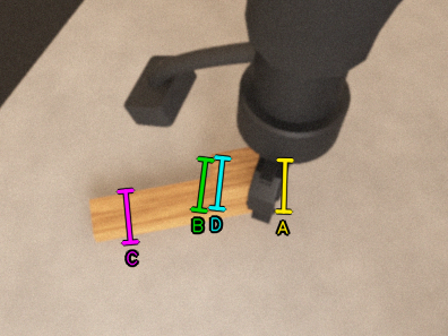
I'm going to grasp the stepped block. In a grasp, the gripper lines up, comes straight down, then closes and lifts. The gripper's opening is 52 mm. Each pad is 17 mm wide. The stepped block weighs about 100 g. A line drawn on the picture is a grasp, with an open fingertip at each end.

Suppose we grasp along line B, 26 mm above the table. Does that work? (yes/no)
no
